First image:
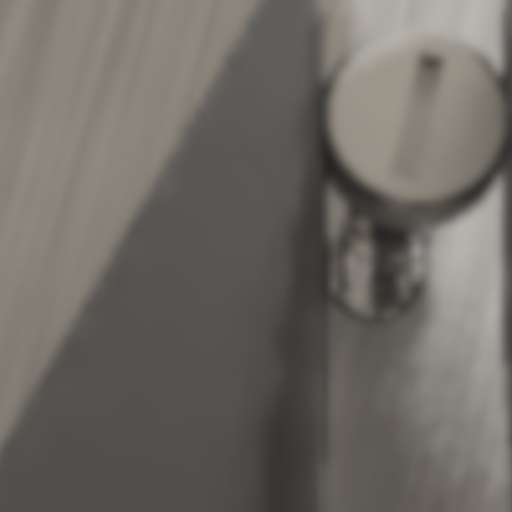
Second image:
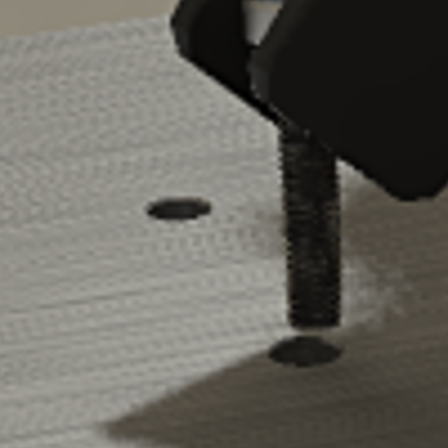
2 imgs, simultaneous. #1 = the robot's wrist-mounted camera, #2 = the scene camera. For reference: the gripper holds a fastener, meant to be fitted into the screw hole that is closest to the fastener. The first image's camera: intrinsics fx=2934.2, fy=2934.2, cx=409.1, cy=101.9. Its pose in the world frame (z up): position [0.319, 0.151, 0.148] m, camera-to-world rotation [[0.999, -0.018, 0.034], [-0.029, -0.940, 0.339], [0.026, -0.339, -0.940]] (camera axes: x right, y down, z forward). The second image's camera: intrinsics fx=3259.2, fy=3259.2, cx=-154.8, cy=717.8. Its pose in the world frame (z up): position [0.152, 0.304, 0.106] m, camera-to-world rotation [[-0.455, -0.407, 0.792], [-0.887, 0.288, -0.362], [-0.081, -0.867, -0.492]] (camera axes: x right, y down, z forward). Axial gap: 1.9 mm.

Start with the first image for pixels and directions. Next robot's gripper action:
Tilt the fastener's top 3.6° left, pivoting on its tip. Move the fastener 1 mm away from the camera. Then slide it straight in.
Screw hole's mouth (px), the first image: (373, 272)
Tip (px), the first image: (373, 277)
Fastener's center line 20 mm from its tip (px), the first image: (411, 136)
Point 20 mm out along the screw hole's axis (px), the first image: (380, 130)
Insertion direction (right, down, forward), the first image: [-0.03, 0.34, 0.94]
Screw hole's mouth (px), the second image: (305, 351)
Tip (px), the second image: (315, 322)
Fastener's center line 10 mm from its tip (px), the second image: (309, 178)
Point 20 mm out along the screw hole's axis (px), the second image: (301, 64)
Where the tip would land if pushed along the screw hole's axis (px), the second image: (315, 348)
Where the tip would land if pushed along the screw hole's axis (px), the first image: (372, 288)
